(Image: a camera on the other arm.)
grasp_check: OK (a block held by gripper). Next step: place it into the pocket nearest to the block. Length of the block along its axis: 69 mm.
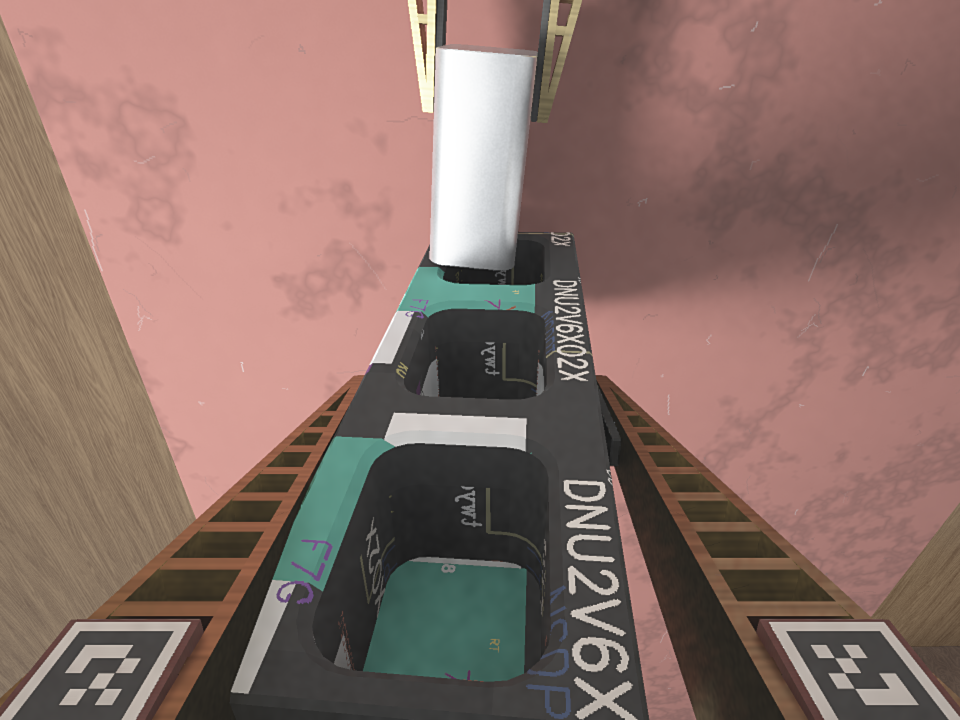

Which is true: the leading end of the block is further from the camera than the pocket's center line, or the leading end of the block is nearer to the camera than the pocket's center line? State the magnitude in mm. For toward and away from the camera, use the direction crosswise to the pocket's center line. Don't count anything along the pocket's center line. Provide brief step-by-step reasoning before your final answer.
Leading end at (476, 246), pocket at (496, 256)
Gap along the axis ≈ 1.8 mm
Pushed straight in, it lands at (476, 251)
Its miss has a component of 5.3 px further from the camera
Scale that way ≈ 0.89 px/mm
Offset = 5.3 / 0.89 = 6.0 mm
Answer: further, 6.0 mm

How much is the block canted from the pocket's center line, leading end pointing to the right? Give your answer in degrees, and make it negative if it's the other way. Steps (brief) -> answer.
Leading end at (476, 246)
50 mm back along its center line: (486, 109)
If it were straight, that would be at (474, 109)
The difference has a component of 12.2 px to the right
At about 2.86 px/mm, that's 12.2 / 2.86 = 4.3 mm
Its back end leans asin(4.3 / 50) = 5° that way, so its leading end points to the left
Answer: -5

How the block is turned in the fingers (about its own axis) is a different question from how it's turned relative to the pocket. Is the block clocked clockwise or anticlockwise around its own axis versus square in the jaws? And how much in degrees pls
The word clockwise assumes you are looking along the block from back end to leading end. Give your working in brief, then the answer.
Across its leading end, its midline runs from (436, 242) to (515, 250)
Square in the fingers, that would run from (436, 242) to (515, 250)
So it's rolled about 0°
Answer: 0°

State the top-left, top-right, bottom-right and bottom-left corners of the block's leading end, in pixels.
(445, 225), (517, 232), (513, 272), (426, 263)
